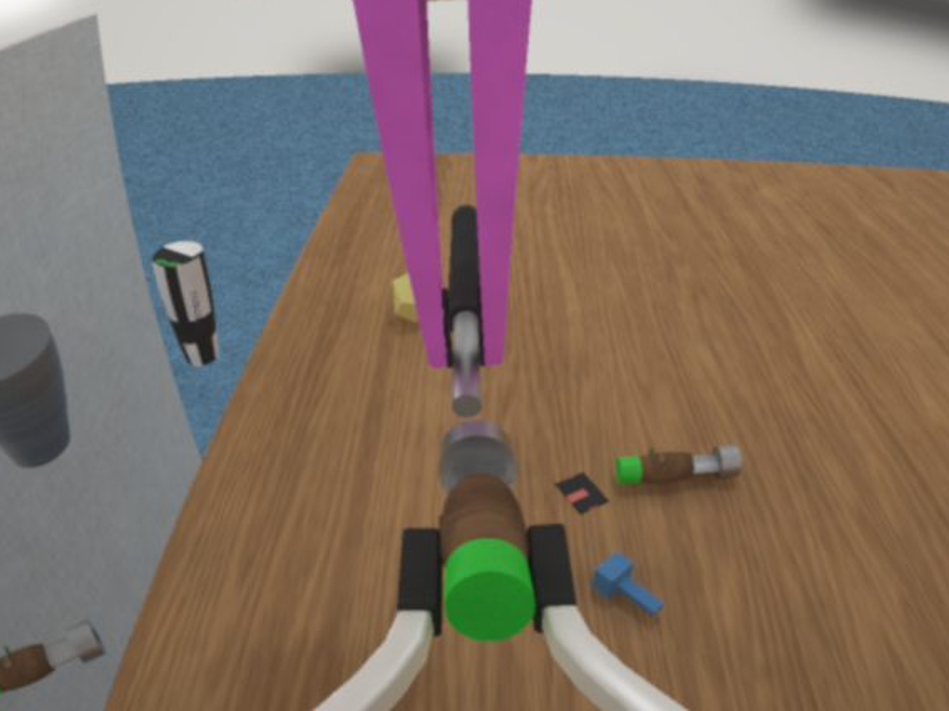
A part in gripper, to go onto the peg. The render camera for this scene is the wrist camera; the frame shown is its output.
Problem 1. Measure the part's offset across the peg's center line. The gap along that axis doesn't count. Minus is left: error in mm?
2.4 mm
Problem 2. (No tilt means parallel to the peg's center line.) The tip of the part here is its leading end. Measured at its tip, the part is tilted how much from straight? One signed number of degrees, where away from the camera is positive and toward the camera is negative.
+20°
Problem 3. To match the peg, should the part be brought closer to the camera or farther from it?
Closer
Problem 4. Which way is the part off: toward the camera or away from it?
Away from the camera, 1.0 mm.
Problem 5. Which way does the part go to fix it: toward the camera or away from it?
Toward the camera, 1.0 mm.
